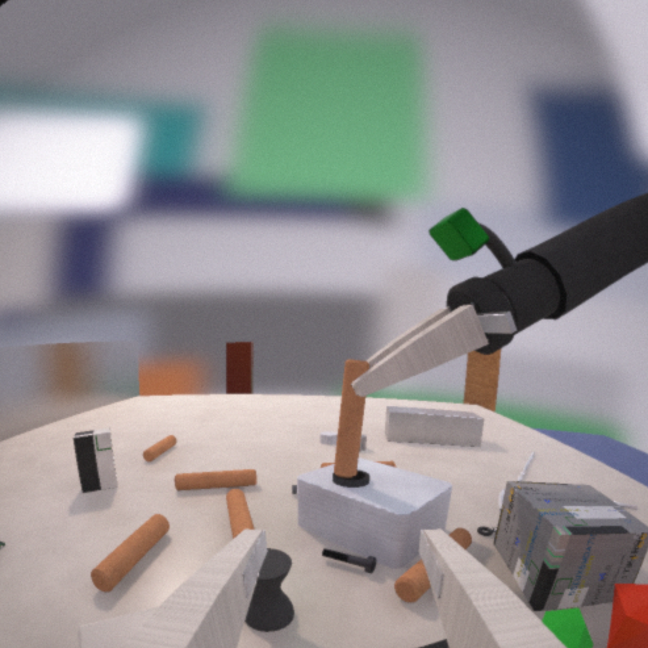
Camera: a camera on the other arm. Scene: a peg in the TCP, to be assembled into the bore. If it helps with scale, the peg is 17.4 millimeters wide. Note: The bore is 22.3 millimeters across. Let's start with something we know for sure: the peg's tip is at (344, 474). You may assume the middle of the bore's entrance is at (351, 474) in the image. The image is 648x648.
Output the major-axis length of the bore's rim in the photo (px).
29 px
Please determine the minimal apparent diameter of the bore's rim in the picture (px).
10 px
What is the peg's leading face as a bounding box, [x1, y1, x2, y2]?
[336, 472, 353, 477]
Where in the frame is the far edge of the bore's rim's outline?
(351, 470)
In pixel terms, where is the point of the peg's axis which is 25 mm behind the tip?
(348, 442)
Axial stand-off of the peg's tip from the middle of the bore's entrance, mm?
0.6 mm
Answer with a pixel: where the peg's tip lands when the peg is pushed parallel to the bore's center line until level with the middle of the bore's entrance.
(344, 475)
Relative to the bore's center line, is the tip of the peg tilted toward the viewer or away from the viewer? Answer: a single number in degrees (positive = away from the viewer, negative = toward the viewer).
-0.7
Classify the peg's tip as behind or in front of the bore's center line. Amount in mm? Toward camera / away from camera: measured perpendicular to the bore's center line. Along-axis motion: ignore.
Hard to tell from this view: somewhere between 6.0 mm in front and 7.0 mm behind. A closer look or another angle would help.
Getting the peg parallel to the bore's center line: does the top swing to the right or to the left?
Left
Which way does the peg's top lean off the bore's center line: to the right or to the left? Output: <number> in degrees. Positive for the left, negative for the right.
-3.7
